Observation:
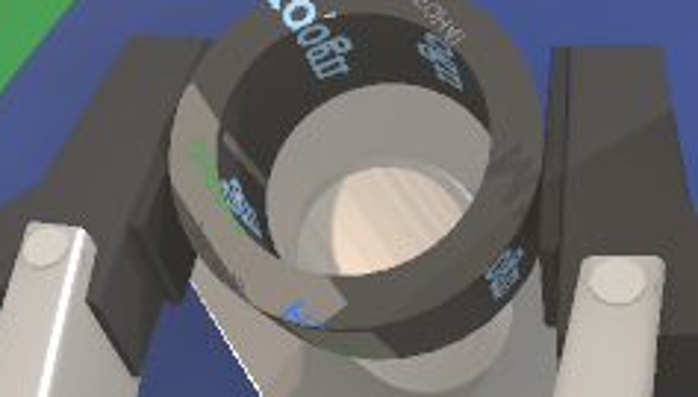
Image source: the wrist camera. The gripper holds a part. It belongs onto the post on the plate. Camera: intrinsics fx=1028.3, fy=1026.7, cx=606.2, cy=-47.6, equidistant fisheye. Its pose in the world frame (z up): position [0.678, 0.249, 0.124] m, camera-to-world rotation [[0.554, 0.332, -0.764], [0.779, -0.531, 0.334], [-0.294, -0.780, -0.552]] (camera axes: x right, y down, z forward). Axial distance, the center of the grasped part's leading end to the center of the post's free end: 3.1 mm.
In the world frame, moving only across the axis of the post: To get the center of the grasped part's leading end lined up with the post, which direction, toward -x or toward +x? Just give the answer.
+x
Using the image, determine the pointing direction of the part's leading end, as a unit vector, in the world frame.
[-0.47, 0.00, -0.88]
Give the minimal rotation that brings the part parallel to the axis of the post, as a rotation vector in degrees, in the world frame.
[0, 0, 0]
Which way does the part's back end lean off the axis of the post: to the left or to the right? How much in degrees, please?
0.0 deg
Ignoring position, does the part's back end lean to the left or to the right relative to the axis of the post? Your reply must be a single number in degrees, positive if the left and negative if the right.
0.0
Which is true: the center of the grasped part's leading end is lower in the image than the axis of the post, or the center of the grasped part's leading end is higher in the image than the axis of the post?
higher
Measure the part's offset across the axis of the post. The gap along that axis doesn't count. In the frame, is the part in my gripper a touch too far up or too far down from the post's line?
up
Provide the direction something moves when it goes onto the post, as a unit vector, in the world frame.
[-0.47, 0.00, -0.88]
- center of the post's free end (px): (382, 249)
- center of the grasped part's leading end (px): (383, 194)
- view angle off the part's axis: 21.8 deg
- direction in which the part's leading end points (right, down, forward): [0.00, 0.53, 0.85]
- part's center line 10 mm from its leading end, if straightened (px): (365, 163)
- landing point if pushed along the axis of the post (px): (389, 203)
